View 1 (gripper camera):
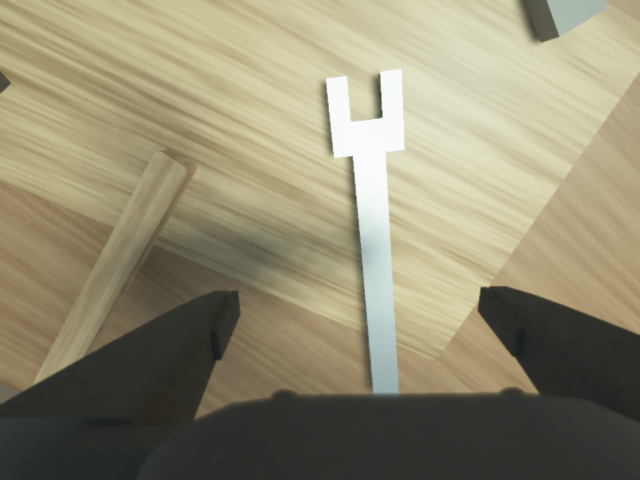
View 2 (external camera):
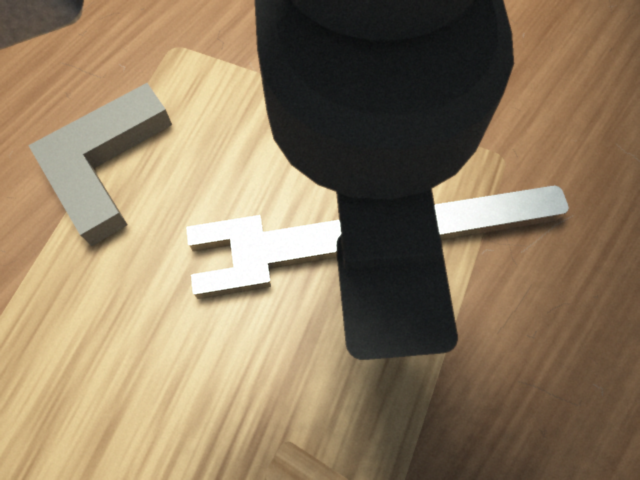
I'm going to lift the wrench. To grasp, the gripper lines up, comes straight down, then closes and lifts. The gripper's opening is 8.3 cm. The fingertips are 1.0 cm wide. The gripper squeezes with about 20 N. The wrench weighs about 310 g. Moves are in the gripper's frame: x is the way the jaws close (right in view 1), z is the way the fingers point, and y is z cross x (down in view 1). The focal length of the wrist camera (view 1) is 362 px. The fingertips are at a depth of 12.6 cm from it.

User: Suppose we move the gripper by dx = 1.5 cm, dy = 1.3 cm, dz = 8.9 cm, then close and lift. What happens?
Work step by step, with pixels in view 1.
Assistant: Open fingertips: [301, 246] and [442, 244]
Their height above the table: 0.7 cm
Way in: clear.
The fingers overlap it by 0.3 cm from their tips.
Width at the pads: 1.7 cm
Once gripped, the pads press on it about 5° from head-on.
Weight: about 310 g
Center of mass: [374, 243], 0.0 cm horizontally from the middle of where it's gripped
The pads can hold that.
Answer: It's held firmly, and lifts cleanly.

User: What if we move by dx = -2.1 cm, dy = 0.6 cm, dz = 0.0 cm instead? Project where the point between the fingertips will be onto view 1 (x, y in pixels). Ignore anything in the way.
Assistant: [299, 315]

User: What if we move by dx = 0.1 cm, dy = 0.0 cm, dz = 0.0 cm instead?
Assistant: [359, 300]

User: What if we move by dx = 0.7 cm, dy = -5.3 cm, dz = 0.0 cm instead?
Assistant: [382, 142]
